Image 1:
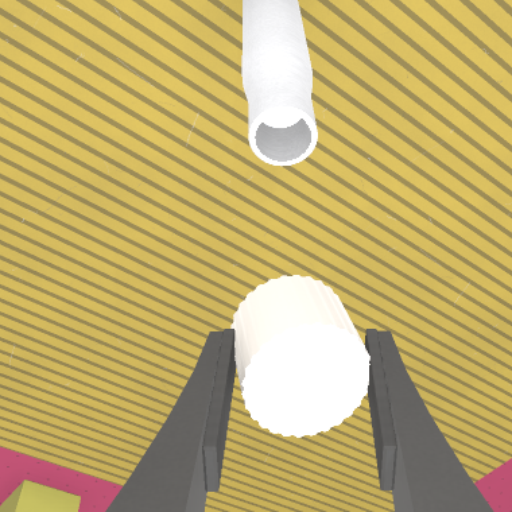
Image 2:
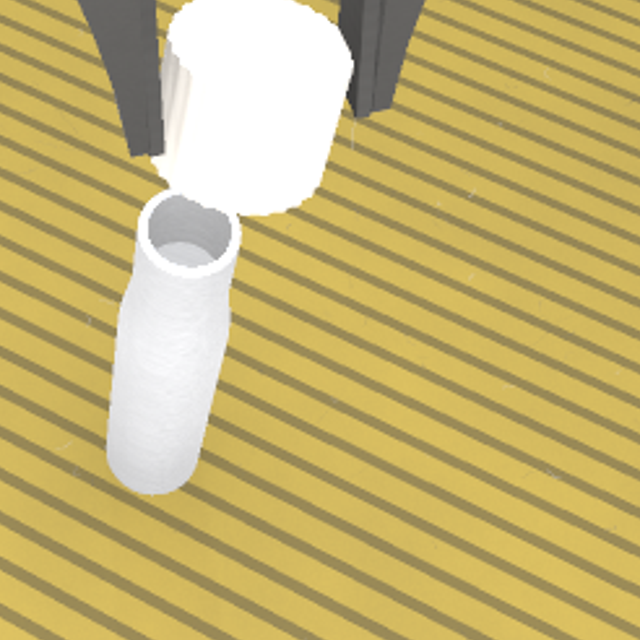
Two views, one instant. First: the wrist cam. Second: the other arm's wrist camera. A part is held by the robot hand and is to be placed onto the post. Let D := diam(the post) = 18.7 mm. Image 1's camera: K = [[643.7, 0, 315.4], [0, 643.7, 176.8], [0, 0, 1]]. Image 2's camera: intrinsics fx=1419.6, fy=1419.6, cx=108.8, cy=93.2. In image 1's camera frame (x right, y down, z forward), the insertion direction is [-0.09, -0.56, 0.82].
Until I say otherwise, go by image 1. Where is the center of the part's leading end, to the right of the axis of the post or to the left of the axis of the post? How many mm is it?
2.6 mm left
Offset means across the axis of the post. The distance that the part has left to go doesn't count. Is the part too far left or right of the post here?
left
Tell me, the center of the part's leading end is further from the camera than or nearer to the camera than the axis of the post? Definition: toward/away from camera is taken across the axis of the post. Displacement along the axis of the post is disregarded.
further
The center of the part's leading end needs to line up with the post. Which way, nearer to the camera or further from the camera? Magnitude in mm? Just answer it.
16.7 mm nearer
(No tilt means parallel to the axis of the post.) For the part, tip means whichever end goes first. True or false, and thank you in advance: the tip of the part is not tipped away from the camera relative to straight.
False
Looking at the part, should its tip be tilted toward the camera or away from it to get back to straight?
toward
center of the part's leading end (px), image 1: (288, 327)
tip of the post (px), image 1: (283, 137)
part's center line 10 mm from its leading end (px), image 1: (298, 353)
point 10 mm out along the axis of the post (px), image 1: (285, 157)
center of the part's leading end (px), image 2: (235, 154)
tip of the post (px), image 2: (189, 229)
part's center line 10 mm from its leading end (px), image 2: (248, 100)
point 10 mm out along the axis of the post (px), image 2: (194, 201)
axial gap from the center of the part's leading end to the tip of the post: 52.3 mm
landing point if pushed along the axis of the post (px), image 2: (202, 315)
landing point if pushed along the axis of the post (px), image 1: (278, 189)
